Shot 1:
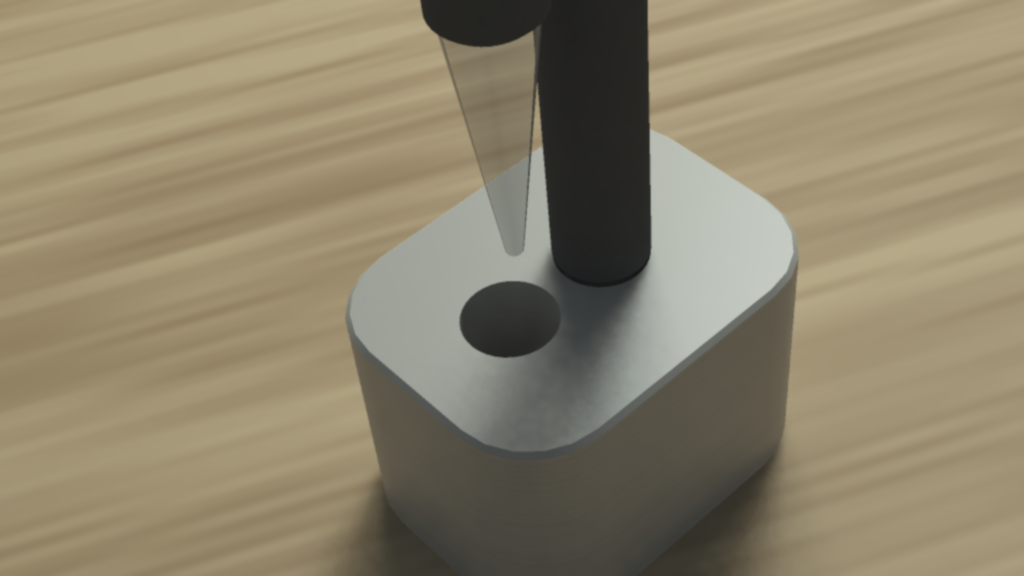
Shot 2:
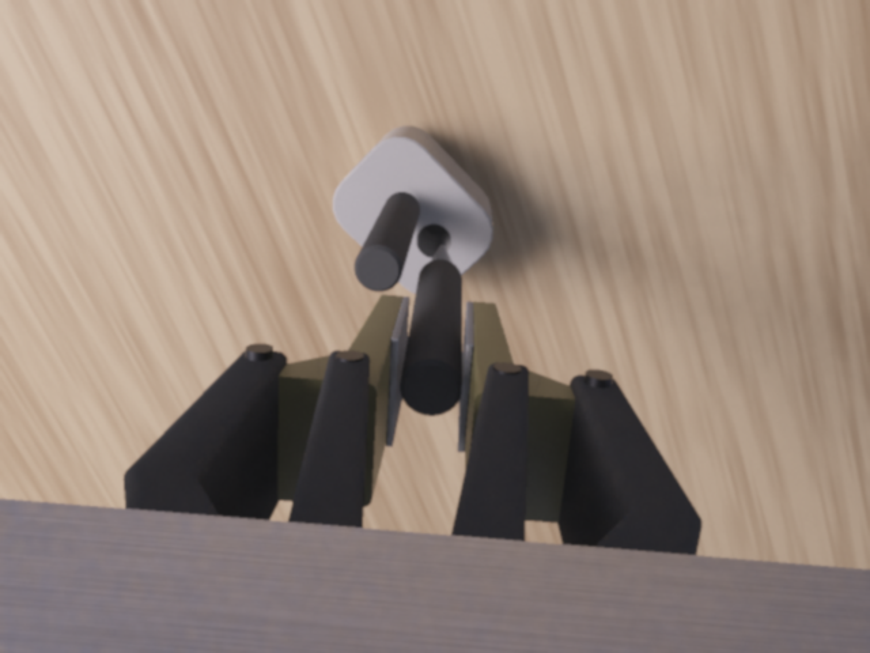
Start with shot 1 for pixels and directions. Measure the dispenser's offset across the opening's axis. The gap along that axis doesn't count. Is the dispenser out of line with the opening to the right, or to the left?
right
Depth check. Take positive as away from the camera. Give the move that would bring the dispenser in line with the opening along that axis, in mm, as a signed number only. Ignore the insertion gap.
+4.1
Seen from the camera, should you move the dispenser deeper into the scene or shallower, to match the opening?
Deeper
